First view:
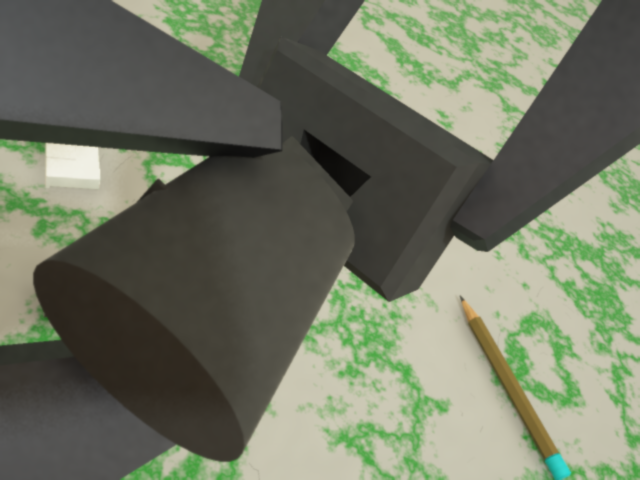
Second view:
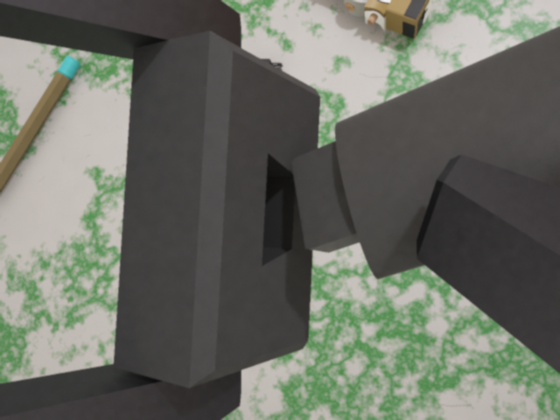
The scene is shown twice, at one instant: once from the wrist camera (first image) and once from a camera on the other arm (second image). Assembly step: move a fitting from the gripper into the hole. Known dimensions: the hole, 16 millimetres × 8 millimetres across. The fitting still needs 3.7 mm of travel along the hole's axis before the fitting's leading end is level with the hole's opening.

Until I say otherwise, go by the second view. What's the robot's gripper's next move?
Swing the fitting's back end 21 degrees down in the image and 9 degrees towards the camera, pivoting on its tip. Roll it 20 degrees counterclockwise, as seen from its back end. Shift the fitting 2 mm towards the camera. Then push it straight in.
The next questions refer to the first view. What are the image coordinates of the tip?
(309, 181)
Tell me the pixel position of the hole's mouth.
(325, 171)
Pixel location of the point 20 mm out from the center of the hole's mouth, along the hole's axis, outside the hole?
(257, 169)
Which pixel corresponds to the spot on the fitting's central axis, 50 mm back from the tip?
(161, 340)
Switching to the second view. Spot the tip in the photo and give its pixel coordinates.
(308, 213)
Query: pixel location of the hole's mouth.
(279, 211)
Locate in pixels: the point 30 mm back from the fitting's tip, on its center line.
(521, 133)
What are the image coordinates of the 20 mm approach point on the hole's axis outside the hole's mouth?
(413, 214)
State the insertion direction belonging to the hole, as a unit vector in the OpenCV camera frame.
[-0.85, -0.02, 0.53]
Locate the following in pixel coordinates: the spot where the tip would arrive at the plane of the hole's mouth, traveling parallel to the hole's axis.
(287, 212)
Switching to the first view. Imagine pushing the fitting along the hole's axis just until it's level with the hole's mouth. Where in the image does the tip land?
(320, 181)
